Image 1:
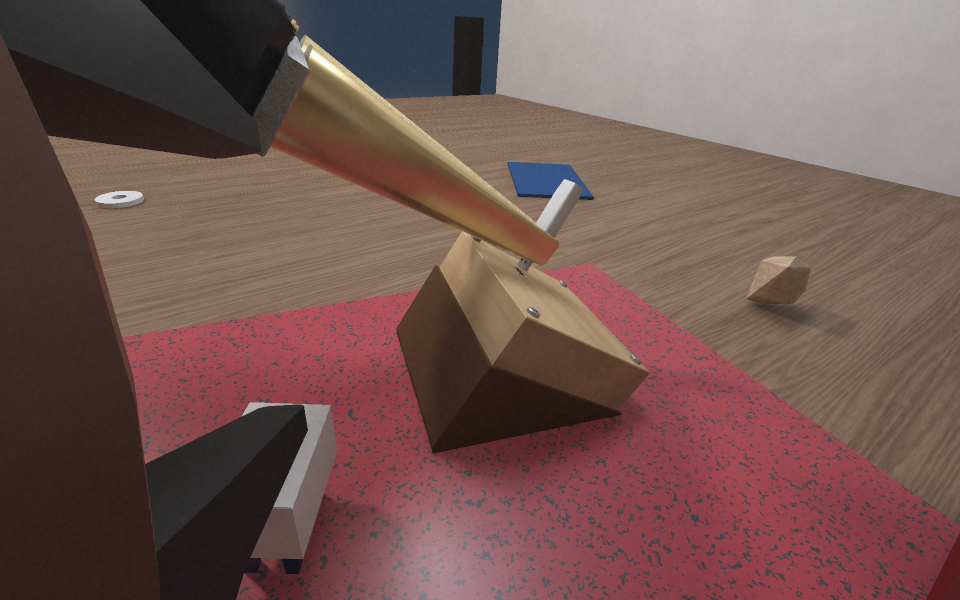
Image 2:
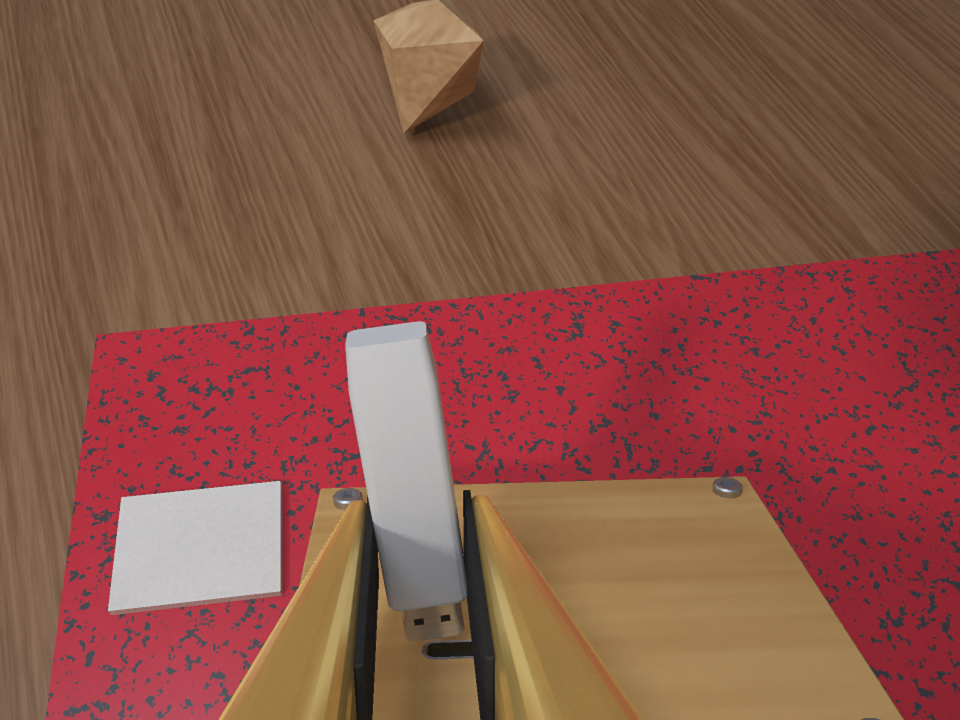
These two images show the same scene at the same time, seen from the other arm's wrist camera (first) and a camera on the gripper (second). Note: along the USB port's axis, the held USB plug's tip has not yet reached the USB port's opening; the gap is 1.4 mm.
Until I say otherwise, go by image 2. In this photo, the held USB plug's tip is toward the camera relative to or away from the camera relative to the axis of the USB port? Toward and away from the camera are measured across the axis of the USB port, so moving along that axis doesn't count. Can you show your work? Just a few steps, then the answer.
Image 2: tip at (435, 633), USB port at (456, 649)
Image 1: tip at (521, 268), USB port at (519, 271)
Let g be the gap along the axis, d the offset away from image 2's camera, and s the offset to the right in image 2
s ≈ -2.9 mm
In image 2 it looks 2.1 mm out along the axis: 0.76 g + 0.65 d + 0.01 s = 2.1
In image 1 it looks -0.2 mm across the axis (right is positive): 0.83 d + 0.56 s = -0.2
Solving: g = 1.3 mm, d = 1.7 mm
Answer: away

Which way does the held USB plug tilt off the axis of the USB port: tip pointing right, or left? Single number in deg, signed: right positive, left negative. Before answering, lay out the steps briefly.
Tip at (435, 633)
30 mm back along its center line: (403, 441)
If it were straight, that would be at (429, 441)
The difference has a component of 26.3 px left
At about 7.93 px/mm, that's 26.3 / 7.93 = 3.3 mm
Its back end leans asin(3.3 / 30) = 6° that way, so its tip points right
Answer: +6

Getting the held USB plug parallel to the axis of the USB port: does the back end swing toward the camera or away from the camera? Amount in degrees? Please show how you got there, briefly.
If it were straight, the held USB plug would be seen about 51° from end-on
It's seen about 52° from end-on
Its back end leans 52 - 51 = 1° away from the camera, so its tip points toward the camera
Answer: 1° toward

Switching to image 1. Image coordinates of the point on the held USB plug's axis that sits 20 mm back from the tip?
(544, 231)

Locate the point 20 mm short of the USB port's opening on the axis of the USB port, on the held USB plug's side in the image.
(544, 235)

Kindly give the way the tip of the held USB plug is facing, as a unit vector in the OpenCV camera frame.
[-0.51, 0.84, 0.18]

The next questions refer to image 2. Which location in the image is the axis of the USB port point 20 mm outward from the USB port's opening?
(454, 525)

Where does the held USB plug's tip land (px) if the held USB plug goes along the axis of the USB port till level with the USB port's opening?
(435, 642)

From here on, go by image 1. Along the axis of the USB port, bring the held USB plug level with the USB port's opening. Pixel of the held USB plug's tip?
(520, 270)

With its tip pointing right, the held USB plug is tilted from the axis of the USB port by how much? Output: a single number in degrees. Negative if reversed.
+3

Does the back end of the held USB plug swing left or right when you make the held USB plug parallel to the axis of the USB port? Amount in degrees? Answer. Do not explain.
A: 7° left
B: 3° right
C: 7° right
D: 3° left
B
